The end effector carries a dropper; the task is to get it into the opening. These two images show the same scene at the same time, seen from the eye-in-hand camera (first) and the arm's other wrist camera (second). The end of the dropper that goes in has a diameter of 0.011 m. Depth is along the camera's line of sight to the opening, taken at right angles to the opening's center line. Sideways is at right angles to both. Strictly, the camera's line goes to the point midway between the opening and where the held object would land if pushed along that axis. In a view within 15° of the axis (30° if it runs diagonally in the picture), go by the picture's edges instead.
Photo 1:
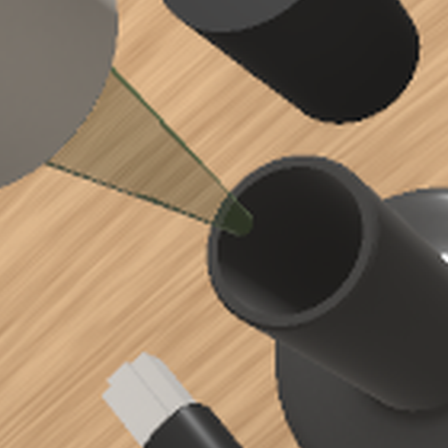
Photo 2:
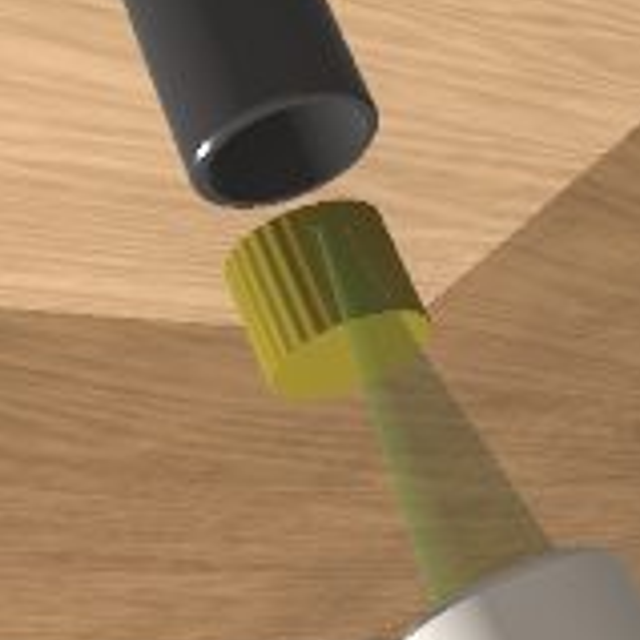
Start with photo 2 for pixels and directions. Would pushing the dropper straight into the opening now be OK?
Yes. It's lined up and straight, so guide it straight in.
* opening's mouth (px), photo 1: (288, 240)
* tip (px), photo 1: (242, 224)
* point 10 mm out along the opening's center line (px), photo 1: (240, 205)
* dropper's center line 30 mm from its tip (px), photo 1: (55, 100)
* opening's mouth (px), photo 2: (287, 153)
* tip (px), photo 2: (327, 224)
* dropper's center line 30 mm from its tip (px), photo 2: (471, 529)
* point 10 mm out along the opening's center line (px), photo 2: (328, 247)
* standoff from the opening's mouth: 7.4 mm
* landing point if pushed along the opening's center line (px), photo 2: (297, 155)
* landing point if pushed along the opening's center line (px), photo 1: (277, 248)
